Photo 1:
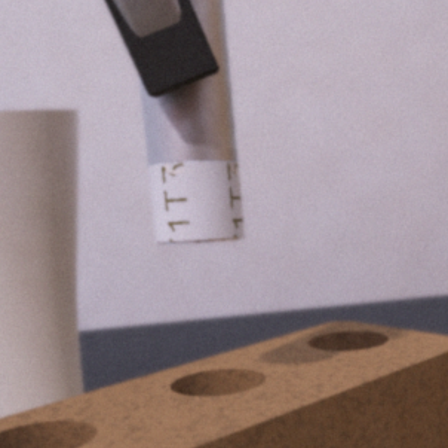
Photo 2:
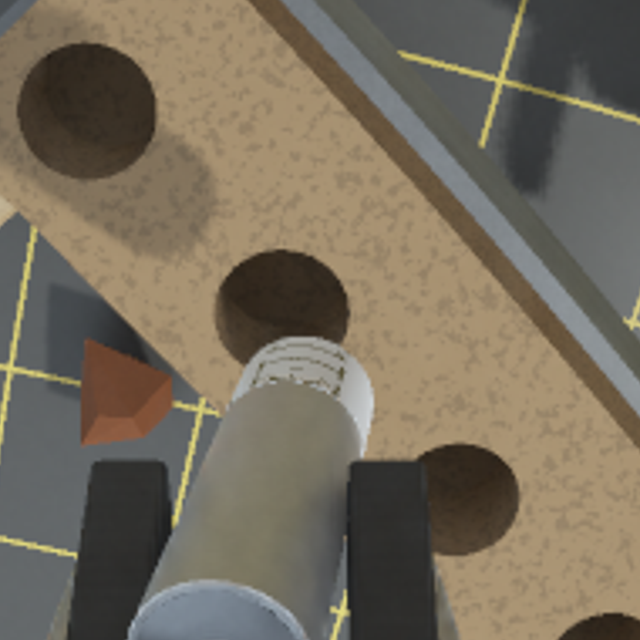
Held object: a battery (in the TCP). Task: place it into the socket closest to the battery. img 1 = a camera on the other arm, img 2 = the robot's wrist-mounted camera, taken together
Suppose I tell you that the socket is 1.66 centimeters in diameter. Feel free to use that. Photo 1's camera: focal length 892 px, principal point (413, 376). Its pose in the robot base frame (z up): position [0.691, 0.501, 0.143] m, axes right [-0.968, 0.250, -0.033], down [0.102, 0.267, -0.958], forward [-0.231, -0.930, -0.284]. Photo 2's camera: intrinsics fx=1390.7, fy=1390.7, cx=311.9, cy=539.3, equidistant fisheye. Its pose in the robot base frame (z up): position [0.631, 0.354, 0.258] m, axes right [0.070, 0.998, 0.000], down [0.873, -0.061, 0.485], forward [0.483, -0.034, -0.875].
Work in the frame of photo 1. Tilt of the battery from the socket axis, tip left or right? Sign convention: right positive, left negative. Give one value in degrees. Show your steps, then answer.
Tip at (200, 242)
20 mm back along its center line: (188, 116)
If it were straight, that would be at (188, 115)
The difference has a component of 0.5 px right
At about 6.43 px/mm, that's 0.5 / 6.43 = 0.1 mm
Its back end leans asin(0.1 / 20) = 0° that way
Answer: 0
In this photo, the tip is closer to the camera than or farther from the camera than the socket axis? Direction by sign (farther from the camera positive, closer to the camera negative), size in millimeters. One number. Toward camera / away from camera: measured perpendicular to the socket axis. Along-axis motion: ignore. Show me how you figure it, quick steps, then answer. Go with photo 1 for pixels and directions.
Photo 1: tip at (200, 242), socket at (218, 381)
Photo 2: tip at (306, 398), socket at (281, 314)
Let g be the gap along the axis, d the offset away from photo 1's camera, and s the offset to the right in photo 1
s ≈ -0.6 mm
In photo 1 it looks 23.1 mm out along the axis: 0.96 g + 0.28 d = 23.1
In photo 2 it looks 3.1 mm across the axis (right is positive): -0.99 d - 0.12 s = 3.1
Solving: g = 25.0 mm, d = -3.1 mm
Answer: -3.1
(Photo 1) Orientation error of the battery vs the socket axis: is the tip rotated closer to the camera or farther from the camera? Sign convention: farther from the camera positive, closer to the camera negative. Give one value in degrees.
-7
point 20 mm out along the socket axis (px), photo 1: (207, 268)
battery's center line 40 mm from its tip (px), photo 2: (241, 595)
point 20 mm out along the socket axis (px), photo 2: (278, 376)
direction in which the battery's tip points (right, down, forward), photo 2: [0.13, -0.48, 0.87]
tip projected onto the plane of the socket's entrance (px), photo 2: (307, 317)
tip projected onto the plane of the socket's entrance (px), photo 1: (215, 387)
